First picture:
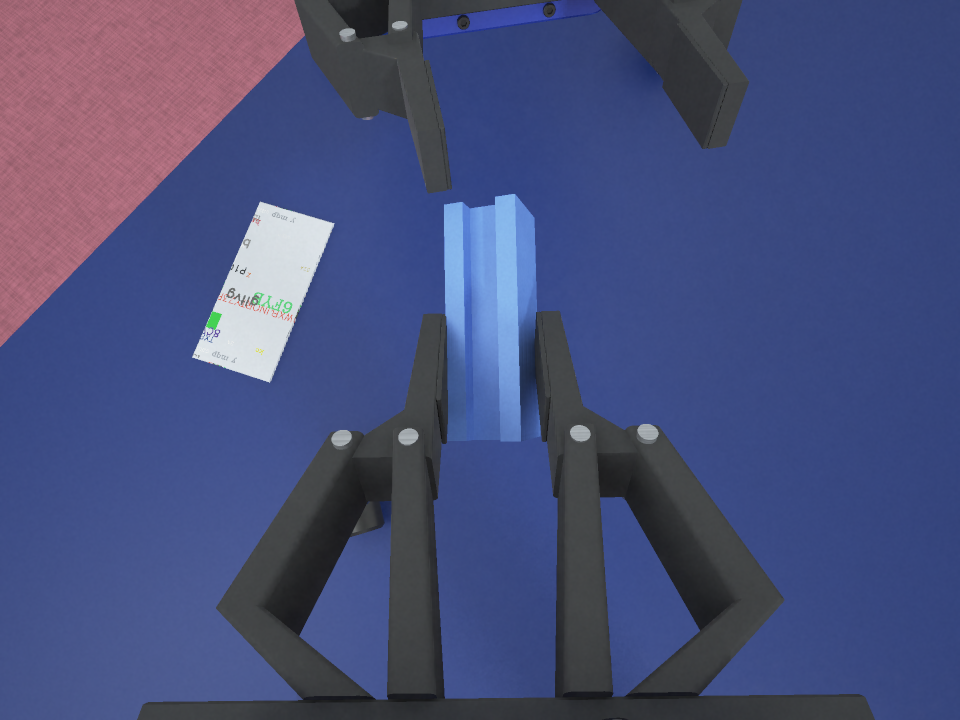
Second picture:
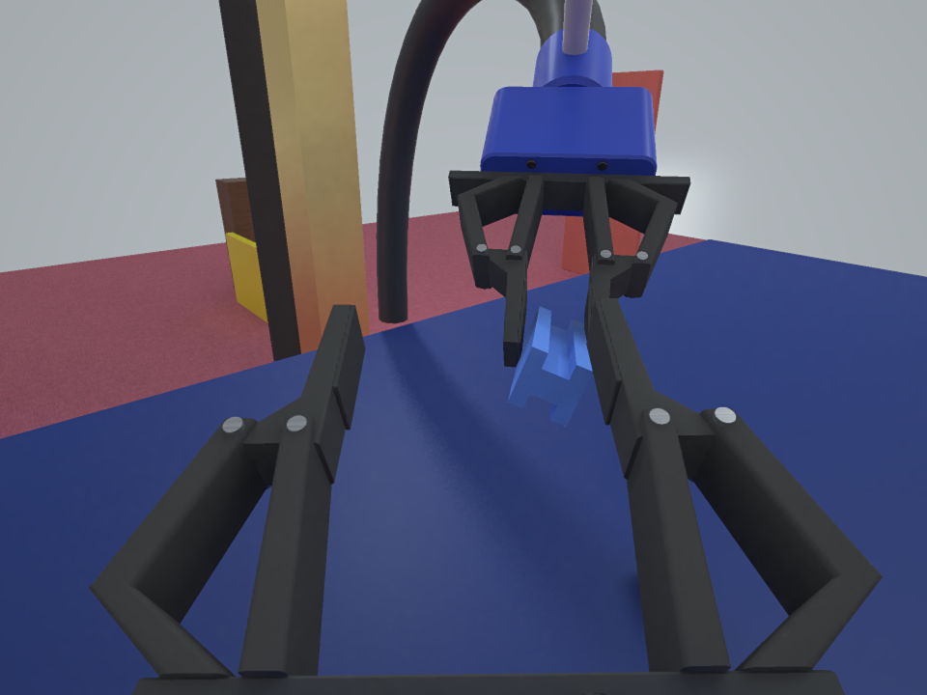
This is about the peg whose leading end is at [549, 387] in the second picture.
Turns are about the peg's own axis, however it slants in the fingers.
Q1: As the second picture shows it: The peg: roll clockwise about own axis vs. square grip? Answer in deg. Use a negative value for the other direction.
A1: 19
